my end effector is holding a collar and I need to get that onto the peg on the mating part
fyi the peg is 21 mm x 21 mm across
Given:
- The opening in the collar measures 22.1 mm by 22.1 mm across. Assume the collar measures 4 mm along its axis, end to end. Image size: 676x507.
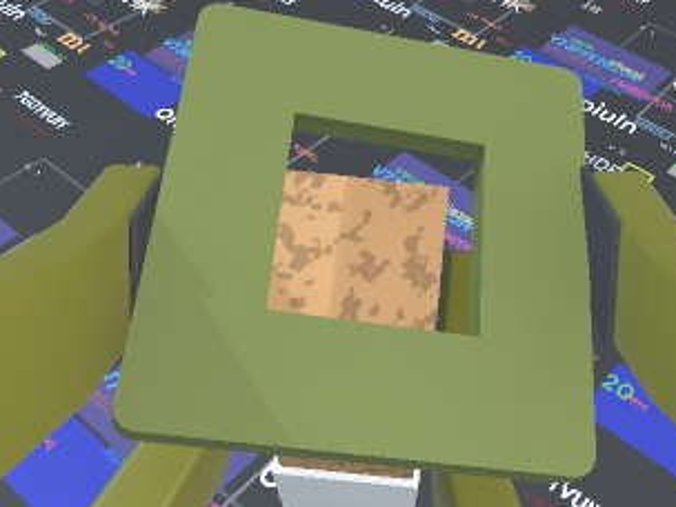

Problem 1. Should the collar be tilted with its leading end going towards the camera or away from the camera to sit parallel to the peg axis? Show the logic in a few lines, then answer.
Leading end at (375, 234)
10 mm back along its center line: (396, 198)
If it were straight, that would be at (376, 195)
The difference has a component of 2.7 px towards the camera
At about 9.0 px/mm, that's 2.7 / 9.0 = 0.3 mm
Its back end leans asin(0.3 / 10) = 2° that way, so its leading end points away from the camera
Answer: towards

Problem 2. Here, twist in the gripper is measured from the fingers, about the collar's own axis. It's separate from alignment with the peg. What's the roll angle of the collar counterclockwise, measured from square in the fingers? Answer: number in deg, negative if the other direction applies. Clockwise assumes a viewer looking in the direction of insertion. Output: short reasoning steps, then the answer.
Across its leading end, its midline runs from (158, 202) to (575, 264)
Square in the fingers, that would run from (156, 215) to (574, 252)
So it's rolled about 3° clockwise
Answer: -3

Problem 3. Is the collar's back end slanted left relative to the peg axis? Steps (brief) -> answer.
Leading end at (375, 234)
10 mm back along its center line: (396, 198)
If it were straight, that would be at (376, 195)
The difference has a component of 20.3 px right
At about 9.76 px/mm, that's 20.3 / 9.76 = 2.1 mm
Its back end leans asin(2.1 / 10) = 12° that way, so its leading end points left
Answer: no

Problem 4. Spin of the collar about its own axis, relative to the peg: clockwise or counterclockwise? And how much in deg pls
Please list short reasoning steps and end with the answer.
Across its leading end, its midline runs from (158, 202) to (575, 264)
Matched to the peg, that would run from (160, 193) to (575, 273)
So it's rolled about 3° counterclockwise
Answer: 3° counterclockwise

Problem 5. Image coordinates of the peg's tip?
(351, 260)

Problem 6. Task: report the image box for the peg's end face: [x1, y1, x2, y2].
[242, 168, 449, 360]

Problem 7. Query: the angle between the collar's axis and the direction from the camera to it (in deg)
25

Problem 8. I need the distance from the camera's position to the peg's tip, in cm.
12.7 cm

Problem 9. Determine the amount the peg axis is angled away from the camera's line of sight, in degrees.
22

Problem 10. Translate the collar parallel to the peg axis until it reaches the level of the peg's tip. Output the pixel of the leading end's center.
(374, 261)

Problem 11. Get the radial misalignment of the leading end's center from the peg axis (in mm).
2.7
